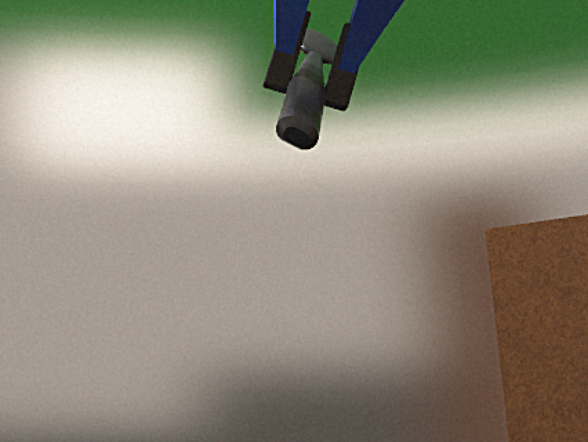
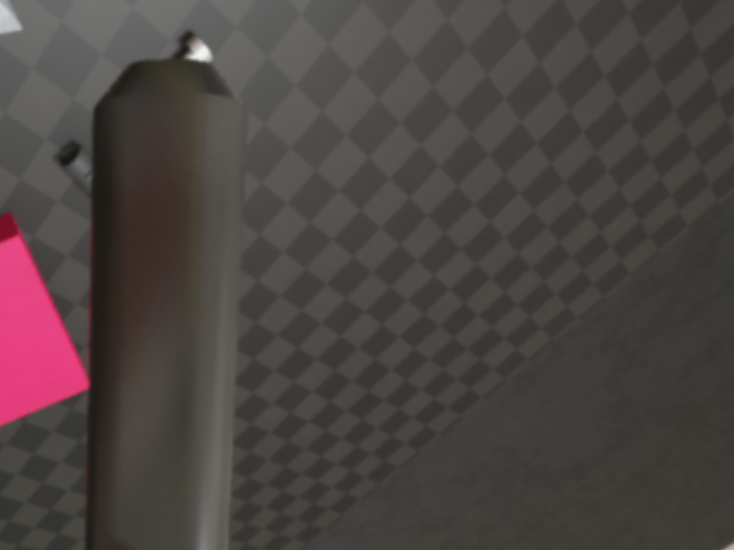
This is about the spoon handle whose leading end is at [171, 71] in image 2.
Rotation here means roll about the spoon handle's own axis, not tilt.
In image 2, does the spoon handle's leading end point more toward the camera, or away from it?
away

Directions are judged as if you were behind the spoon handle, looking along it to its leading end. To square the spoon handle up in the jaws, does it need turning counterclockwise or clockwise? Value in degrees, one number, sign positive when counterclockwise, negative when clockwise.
-11
